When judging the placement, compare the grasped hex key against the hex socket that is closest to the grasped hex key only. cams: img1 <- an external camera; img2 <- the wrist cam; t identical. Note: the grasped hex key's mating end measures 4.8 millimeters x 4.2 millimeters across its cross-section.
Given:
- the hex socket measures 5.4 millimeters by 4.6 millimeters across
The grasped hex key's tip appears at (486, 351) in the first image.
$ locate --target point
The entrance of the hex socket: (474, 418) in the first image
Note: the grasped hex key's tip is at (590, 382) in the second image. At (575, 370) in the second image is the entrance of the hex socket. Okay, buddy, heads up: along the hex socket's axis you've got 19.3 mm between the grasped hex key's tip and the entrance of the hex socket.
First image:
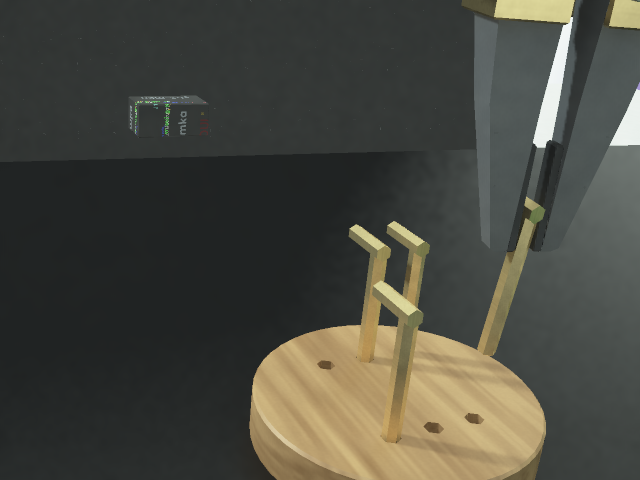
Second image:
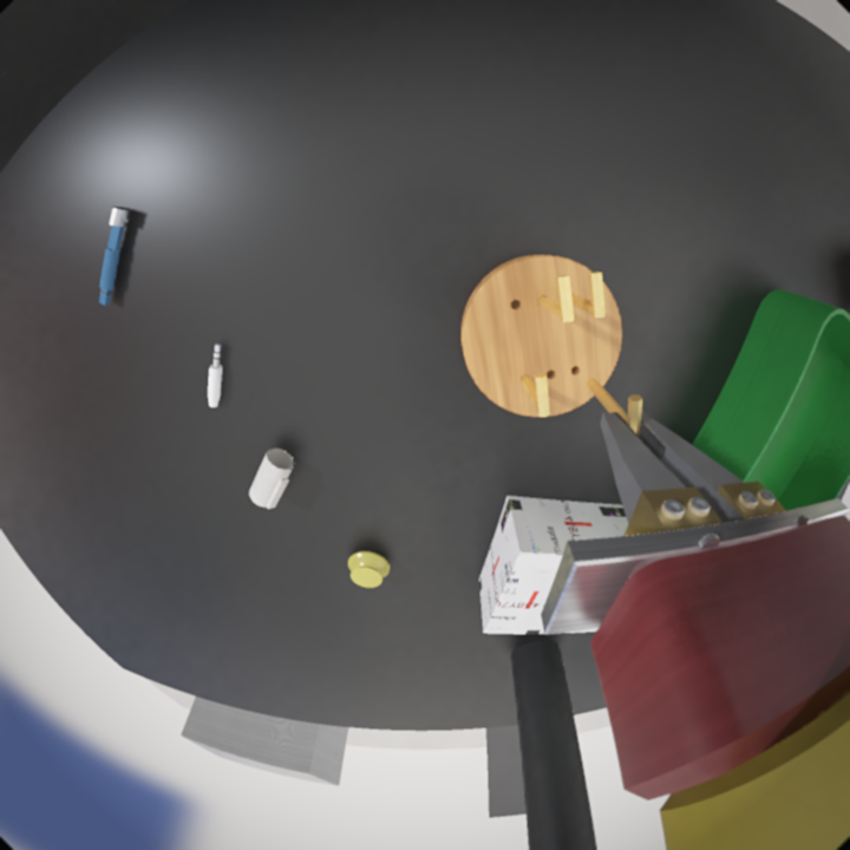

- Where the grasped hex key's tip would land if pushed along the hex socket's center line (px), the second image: (576, 368)
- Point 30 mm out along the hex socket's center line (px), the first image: (494, 316)
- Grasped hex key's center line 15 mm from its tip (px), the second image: (605, 398)
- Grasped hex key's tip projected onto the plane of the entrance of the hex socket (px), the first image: (473, 415)
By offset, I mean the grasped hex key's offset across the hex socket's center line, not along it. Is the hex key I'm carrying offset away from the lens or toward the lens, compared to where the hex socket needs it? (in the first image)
It's offset away from the lens.
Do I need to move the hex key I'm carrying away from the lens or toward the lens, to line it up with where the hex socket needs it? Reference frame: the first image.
I need to move it toward the lens.
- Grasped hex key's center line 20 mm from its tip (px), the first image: (507, 283)
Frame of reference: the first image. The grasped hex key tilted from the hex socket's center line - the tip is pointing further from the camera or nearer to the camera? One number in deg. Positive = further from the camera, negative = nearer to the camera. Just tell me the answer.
+2.8
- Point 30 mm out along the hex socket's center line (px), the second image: (598, 394)
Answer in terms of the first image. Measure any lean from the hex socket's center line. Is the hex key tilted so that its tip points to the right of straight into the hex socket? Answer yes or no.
no
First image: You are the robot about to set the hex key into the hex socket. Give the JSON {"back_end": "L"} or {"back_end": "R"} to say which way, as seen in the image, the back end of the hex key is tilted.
{"back_end": "R"}
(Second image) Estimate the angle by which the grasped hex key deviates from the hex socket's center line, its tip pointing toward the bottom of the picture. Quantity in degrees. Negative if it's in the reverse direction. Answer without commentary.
-5.1
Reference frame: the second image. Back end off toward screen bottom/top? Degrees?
Toward screen bottom, 5.1°
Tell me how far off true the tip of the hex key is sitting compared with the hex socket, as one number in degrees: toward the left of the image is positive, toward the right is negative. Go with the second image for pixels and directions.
3.3°
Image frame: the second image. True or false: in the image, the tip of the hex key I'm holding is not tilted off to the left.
False
